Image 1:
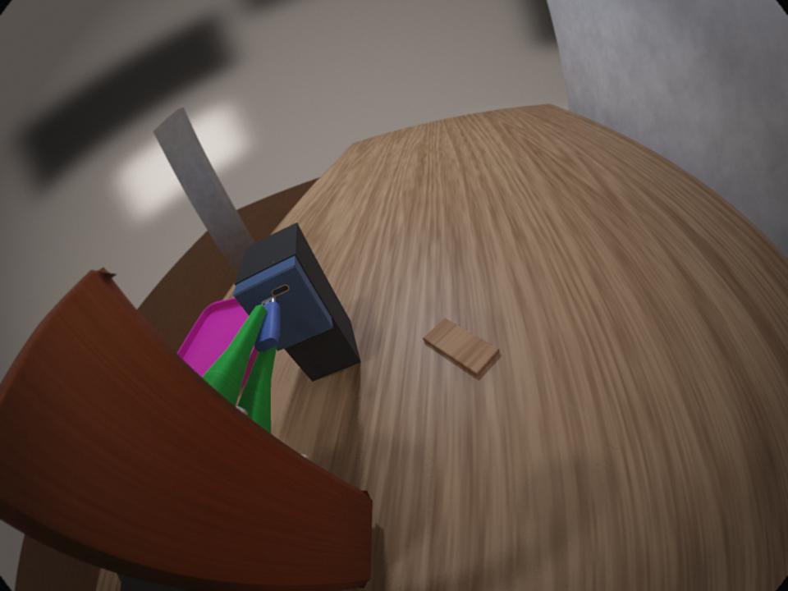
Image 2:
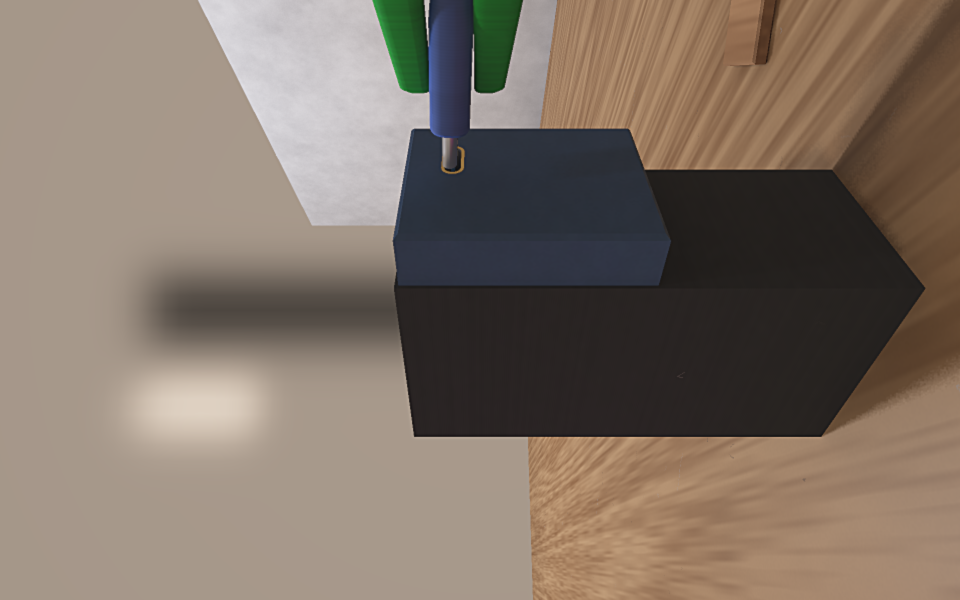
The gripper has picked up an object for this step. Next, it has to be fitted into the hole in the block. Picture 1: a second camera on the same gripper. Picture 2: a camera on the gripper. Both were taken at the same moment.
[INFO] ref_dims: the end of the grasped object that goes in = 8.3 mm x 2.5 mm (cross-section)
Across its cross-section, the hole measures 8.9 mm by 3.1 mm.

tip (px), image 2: (450, 157)
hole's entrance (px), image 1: (280, 290)
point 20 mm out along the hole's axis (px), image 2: (449, 54)
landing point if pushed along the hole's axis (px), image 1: (269, 295)
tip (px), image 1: (268, 300)

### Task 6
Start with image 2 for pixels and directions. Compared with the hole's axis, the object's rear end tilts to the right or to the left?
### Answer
right

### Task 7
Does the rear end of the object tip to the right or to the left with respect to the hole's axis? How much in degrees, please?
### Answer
right, 3 deg

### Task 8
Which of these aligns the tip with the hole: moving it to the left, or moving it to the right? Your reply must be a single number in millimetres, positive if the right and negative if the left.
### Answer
0.5

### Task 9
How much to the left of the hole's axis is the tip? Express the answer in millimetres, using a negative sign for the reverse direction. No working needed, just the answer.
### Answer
0.5
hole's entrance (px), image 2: (453, 159)
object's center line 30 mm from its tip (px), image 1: (265, 343)
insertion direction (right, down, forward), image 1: [-0.26, -0.56, 0.78]
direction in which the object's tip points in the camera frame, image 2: [-0.04, 0.72, 0.69]
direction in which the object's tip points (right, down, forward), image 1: [-0.27, -0.59, 0.76]
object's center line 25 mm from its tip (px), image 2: (451, 8)

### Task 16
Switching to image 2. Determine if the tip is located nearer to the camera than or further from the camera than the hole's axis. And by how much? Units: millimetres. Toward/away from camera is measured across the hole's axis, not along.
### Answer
nearer, 6.5 mm

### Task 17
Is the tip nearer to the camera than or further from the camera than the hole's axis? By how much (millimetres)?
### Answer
nearer, 6.5 mm
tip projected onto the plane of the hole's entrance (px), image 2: (450, 178)

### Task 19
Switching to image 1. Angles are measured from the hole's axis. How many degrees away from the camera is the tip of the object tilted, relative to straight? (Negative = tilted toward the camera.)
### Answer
-2°
